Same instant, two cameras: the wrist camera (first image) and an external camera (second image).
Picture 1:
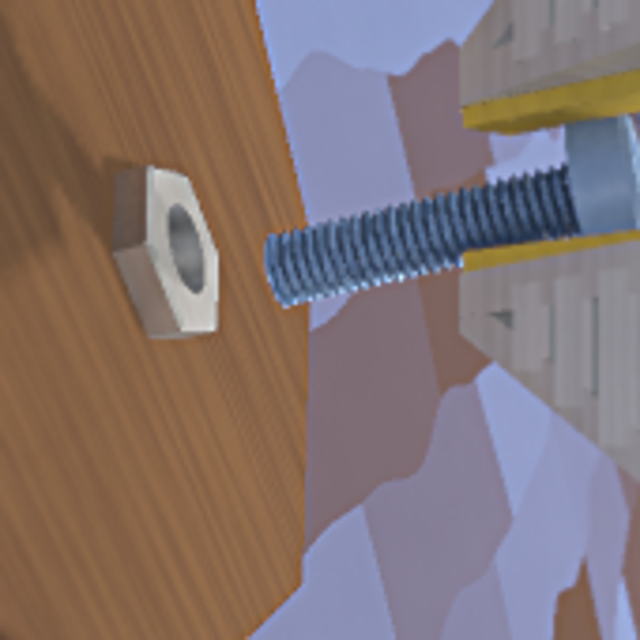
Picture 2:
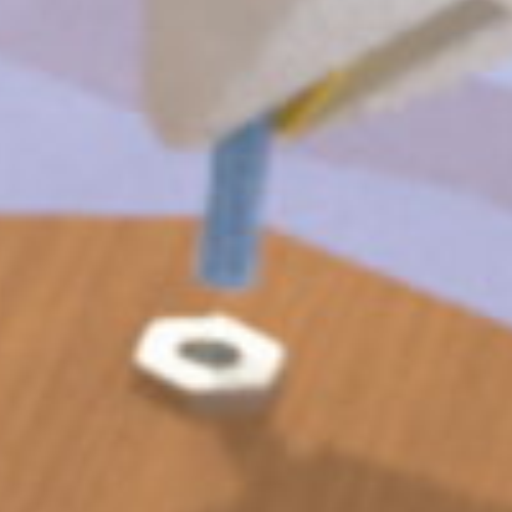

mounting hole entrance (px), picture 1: (186, 248)
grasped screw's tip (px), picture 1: (276, 271)
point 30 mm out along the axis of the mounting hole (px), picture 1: (561, 155)
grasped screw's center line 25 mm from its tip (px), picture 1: (592, 195)
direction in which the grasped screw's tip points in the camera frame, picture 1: [-0.93, 0.19, 0.33]
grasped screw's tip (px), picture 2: (226, 278)
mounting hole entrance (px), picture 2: (209, 352)
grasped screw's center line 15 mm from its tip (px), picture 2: (241, 137)
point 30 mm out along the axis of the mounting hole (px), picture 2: (238, 69)
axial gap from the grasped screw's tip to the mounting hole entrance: 6 mm
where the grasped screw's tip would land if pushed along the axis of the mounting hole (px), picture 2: (219, 336)
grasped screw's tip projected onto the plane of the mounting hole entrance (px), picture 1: (201, 289)

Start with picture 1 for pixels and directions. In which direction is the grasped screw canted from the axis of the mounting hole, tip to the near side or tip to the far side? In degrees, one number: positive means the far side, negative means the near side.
0

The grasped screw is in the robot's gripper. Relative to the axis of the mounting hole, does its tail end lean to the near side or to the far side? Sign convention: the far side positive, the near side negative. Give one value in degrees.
0

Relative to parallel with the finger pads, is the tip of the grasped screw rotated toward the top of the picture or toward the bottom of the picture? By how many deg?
down, 11°
